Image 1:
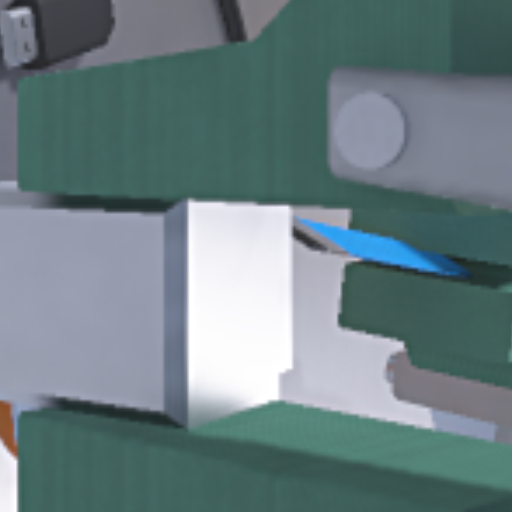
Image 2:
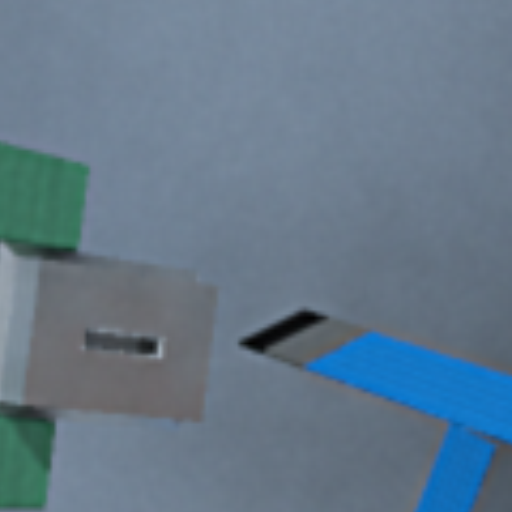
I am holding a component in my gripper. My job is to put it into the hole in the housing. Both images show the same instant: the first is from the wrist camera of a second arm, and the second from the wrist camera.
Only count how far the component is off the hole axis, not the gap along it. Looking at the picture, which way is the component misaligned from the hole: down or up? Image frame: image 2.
Up
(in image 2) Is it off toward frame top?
Yes
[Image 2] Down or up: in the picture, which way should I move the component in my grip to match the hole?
down
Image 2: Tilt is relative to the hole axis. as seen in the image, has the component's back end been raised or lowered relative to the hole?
it's been lowered.
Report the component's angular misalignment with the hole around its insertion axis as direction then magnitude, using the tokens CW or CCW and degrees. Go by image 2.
CCW 30
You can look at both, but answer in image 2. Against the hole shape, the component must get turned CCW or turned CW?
CW
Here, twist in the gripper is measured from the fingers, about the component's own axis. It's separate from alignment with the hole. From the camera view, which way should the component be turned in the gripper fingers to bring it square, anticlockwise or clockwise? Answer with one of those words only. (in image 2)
clockwise
